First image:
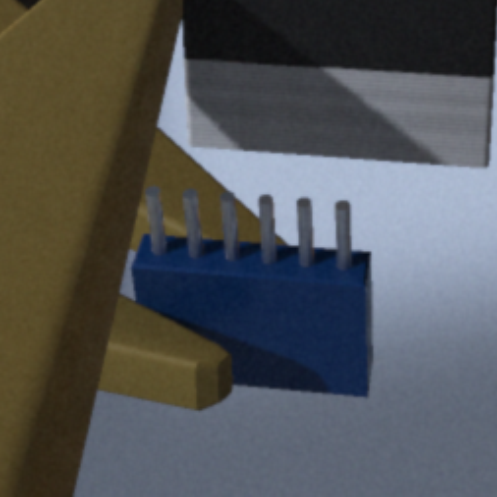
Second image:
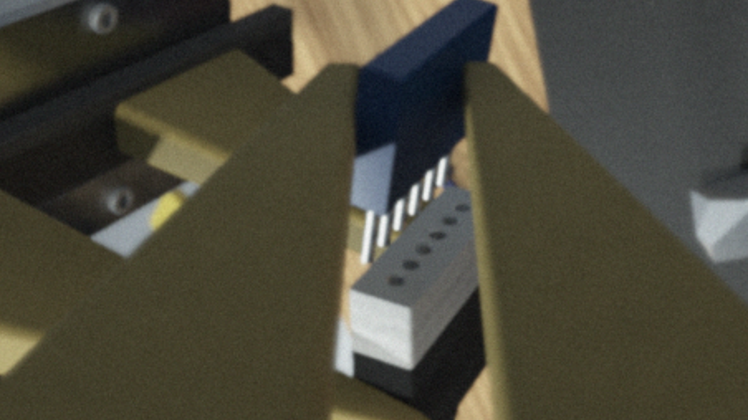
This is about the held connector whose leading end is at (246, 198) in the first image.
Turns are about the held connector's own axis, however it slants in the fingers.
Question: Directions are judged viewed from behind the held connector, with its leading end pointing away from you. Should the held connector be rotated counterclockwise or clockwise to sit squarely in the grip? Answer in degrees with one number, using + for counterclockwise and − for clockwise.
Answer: 27
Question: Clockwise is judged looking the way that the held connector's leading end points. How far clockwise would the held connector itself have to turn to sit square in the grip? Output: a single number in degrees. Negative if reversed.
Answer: -27
